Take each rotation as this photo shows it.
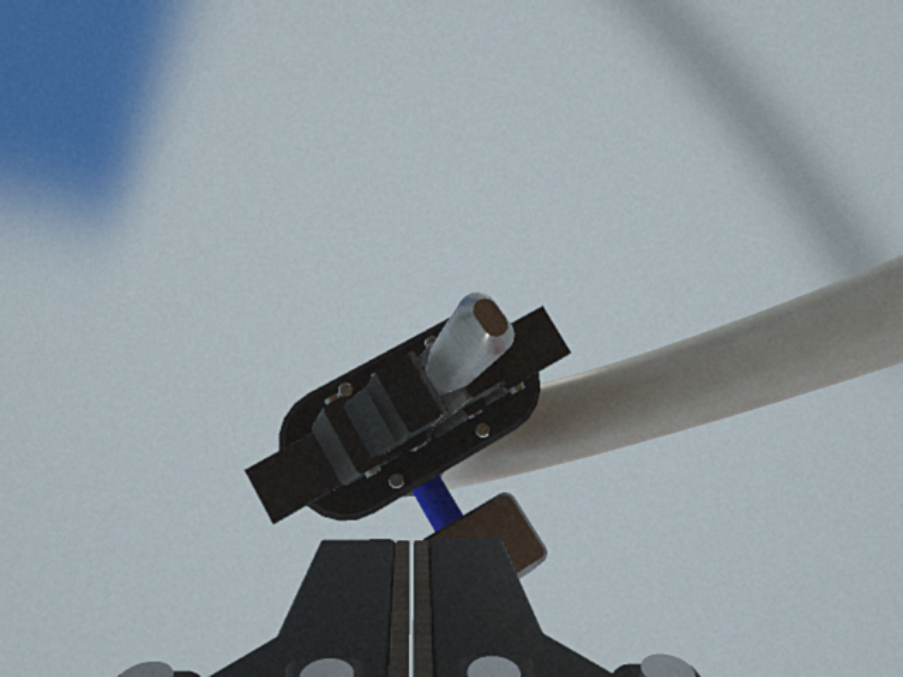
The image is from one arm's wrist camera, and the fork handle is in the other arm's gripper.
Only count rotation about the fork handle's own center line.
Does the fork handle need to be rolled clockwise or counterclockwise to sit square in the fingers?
clockwise
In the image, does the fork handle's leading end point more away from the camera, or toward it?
toward
